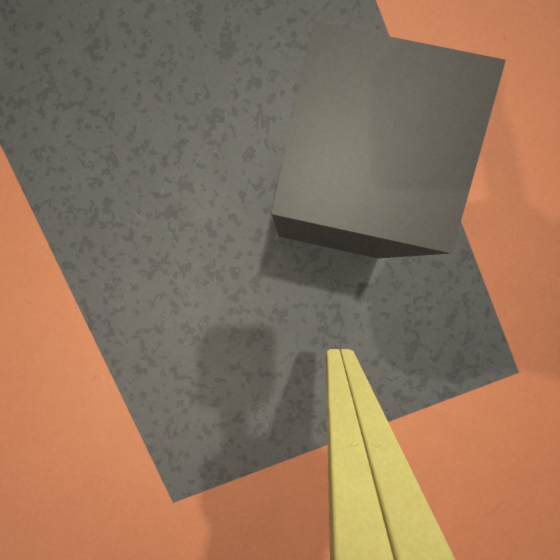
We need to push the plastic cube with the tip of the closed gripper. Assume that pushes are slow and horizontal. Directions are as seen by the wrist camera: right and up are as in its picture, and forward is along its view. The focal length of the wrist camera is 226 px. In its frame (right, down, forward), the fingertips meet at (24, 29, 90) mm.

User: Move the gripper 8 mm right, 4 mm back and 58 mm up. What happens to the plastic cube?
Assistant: It slides along with almost no turn.
